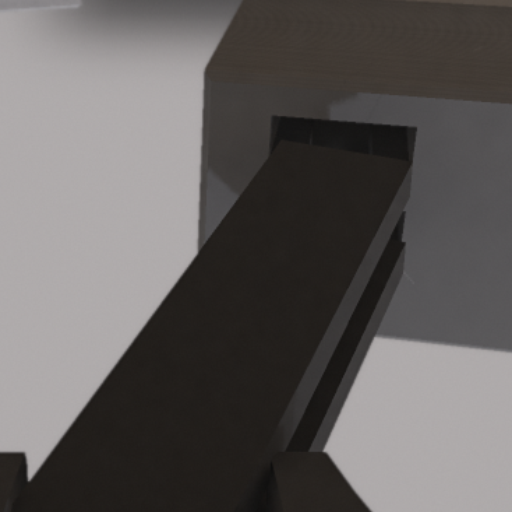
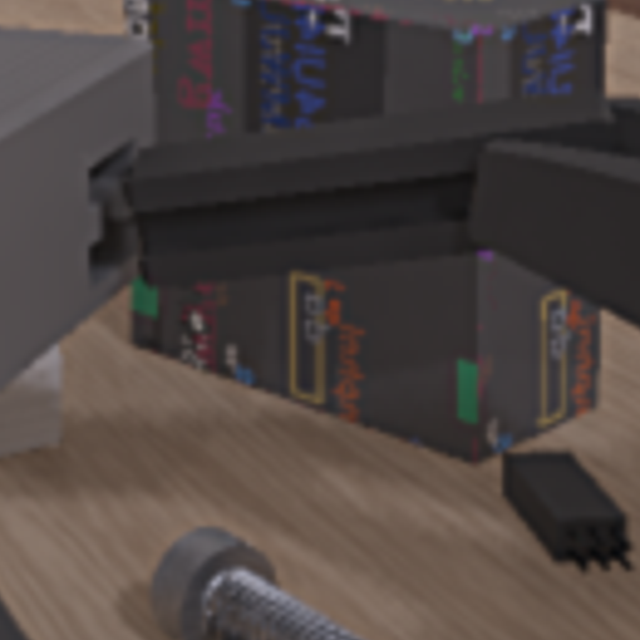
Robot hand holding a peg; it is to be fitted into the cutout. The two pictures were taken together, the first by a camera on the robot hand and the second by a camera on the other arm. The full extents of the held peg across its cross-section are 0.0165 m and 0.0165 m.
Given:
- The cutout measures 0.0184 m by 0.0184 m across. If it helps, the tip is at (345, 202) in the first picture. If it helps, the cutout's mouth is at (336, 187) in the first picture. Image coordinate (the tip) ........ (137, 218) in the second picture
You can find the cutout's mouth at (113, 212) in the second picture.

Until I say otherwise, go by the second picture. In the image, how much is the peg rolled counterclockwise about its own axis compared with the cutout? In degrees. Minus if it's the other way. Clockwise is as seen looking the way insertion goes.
2

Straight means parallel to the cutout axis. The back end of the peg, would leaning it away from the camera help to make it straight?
No

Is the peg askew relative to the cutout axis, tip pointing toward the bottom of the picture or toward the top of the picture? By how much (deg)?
14 degrees down

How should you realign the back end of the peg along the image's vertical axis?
Tilt it down

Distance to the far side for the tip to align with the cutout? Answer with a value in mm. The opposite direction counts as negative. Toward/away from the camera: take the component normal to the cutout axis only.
1

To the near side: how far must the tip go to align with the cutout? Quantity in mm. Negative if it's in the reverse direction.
-1
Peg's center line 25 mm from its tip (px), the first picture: (277, 319)
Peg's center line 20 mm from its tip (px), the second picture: (275, 201)
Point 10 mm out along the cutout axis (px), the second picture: (177, 220)
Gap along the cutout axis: 4 mm
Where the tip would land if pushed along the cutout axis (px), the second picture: (109, 214)
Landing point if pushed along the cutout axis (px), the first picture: (346, 189)

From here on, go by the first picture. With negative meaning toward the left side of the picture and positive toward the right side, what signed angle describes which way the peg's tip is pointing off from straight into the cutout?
+15°

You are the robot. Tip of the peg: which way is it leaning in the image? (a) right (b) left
a
